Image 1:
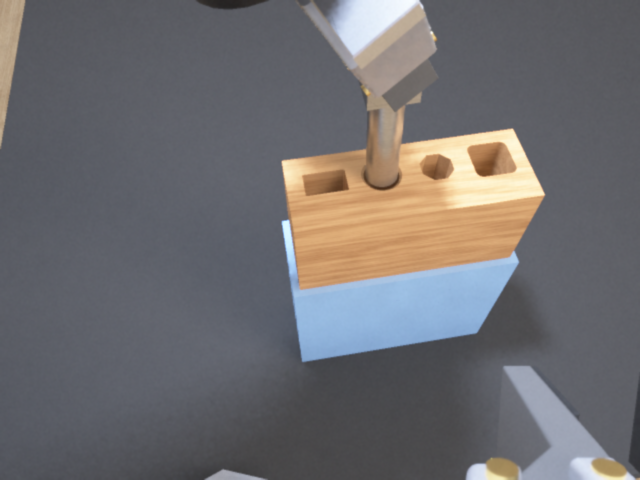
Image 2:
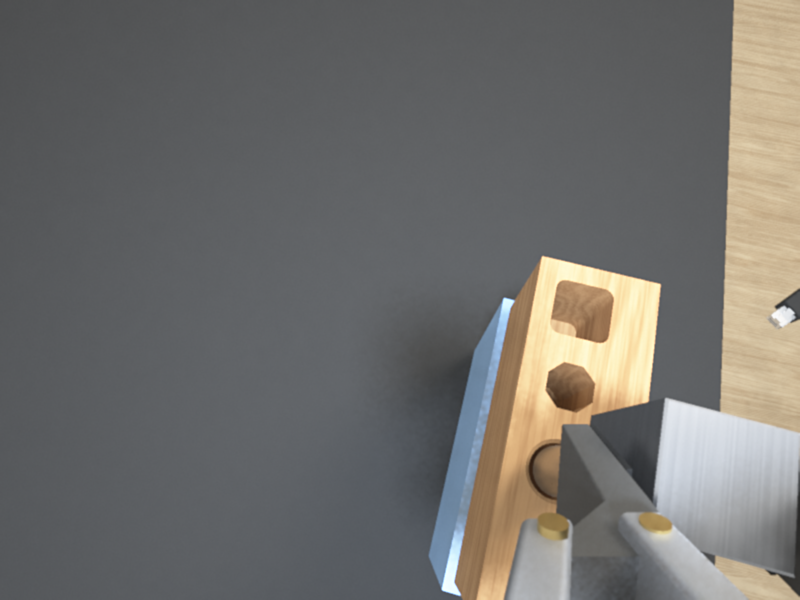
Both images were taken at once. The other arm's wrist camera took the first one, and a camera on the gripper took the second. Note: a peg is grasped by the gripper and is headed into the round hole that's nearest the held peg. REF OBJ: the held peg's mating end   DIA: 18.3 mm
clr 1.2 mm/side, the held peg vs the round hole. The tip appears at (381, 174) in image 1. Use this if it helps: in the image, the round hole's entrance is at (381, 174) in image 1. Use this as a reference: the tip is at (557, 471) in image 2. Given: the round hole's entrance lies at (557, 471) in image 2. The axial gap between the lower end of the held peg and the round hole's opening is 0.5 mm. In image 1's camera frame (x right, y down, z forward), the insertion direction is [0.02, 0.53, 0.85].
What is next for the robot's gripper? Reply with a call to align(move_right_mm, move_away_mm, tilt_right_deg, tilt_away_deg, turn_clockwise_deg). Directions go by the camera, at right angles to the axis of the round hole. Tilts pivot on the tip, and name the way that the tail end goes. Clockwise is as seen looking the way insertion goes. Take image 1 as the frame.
align(0.0, 0.1, 2, 1, 0)
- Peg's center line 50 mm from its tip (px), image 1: (385, 110)
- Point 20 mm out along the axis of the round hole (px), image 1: (384, 151)
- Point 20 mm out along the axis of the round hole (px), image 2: (574, 469)
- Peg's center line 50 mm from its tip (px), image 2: (609, 475)
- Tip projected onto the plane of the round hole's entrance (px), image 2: (557, 471)
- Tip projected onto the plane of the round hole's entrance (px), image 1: (381, 174)

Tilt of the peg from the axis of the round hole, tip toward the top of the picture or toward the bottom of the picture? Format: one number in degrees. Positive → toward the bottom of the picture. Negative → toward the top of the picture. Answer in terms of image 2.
-2

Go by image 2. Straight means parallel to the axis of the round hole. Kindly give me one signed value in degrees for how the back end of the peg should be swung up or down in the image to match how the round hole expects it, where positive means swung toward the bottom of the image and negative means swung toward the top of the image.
-2°
